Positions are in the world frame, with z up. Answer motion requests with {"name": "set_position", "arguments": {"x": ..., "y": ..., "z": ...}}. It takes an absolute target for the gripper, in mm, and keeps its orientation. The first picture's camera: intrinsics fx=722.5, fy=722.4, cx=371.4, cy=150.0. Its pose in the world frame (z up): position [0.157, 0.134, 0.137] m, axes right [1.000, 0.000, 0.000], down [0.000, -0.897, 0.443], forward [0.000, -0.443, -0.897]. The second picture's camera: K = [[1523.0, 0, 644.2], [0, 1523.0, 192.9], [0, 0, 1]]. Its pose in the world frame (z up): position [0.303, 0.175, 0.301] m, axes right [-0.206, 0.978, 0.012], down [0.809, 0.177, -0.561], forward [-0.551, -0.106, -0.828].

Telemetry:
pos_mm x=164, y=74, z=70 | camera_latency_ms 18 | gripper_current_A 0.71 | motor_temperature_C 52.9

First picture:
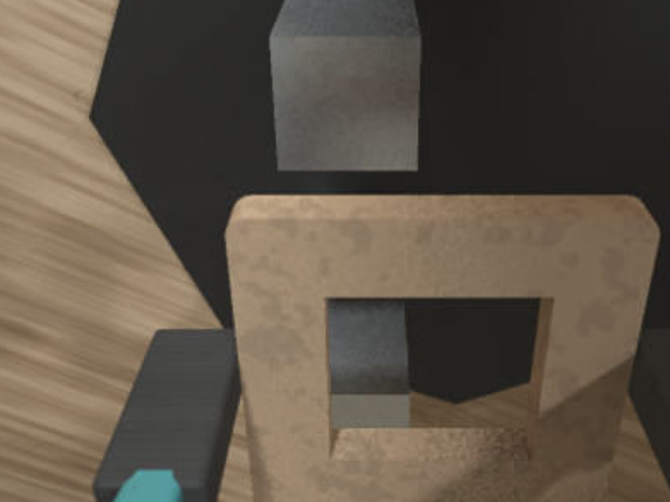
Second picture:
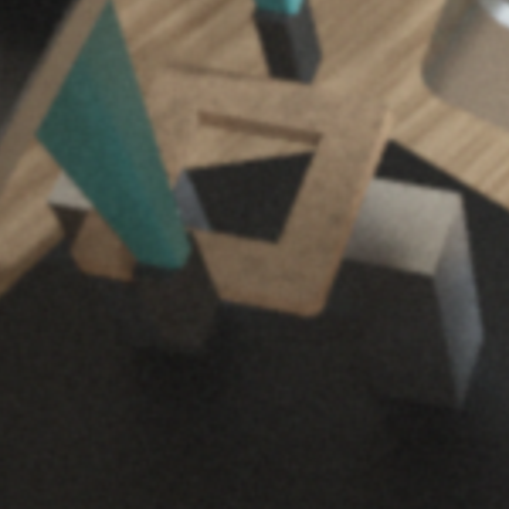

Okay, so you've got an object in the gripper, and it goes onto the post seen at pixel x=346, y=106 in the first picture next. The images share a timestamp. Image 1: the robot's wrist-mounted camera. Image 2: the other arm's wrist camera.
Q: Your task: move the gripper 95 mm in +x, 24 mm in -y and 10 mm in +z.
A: {"name": "set_position", "arguments": {"x": 259, "y": 50, "z": 80}}

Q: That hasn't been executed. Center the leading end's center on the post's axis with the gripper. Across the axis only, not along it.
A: {"name": "set_position", "arguments": {"x": 153, "y": 98, "z": 70}}
